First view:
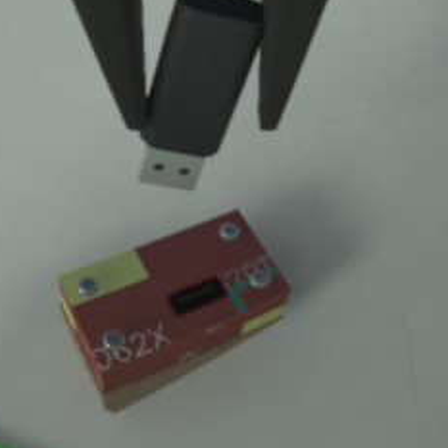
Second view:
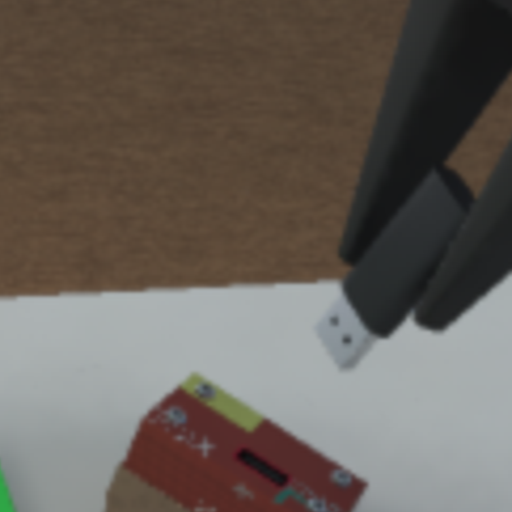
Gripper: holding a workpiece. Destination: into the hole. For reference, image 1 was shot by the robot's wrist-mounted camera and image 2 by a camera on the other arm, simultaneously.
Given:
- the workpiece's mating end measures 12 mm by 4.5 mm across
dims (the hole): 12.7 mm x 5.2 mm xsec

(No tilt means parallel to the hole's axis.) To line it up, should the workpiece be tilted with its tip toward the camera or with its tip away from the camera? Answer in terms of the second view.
Tilt it 2° with its tip toward the camera.
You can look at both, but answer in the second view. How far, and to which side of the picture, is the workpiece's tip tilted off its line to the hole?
11° to the left
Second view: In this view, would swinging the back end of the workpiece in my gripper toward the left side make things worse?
No
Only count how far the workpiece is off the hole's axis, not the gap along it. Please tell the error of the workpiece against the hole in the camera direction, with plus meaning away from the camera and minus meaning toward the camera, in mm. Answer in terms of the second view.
+16.5 mm
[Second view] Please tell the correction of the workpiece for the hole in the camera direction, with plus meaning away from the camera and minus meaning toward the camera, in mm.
-16.5 mm
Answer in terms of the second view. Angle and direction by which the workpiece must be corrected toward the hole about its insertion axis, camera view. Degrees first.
28° counterclockwise
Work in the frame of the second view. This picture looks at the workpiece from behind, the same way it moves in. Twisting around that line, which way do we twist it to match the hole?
Counterclockwise.
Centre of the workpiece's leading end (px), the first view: [165, 179]
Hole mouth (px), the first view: [197, 295]
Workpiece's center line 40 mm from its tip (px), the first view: [217, 25]
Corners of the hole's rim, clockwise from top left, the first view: [167, 297], [216, 276], [227, 294], [177, 315]
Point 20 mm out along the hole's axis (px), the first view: [204, 250]
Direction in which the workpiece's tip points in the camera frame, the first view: [-0.27, 0.75, 0.60]
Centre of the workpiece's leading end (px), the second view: [332, 348]
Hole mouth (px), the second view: [262, 467]
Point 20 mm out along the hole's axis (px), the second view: [298, 397]
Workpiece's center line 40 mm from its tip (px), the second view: [447, 211]
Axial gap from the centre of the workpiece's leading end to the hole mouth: 24.6 mm
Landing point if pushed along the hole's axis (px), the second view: [288, 434]
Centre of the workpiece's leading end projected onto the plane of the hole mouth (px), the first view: [161, 241]
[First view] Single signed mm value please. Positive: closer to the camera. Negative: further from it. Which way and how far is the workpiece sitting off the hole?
-13.5
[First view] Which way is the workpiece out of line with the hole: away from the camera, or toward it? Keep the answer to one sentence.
It is out of line away from the camera.
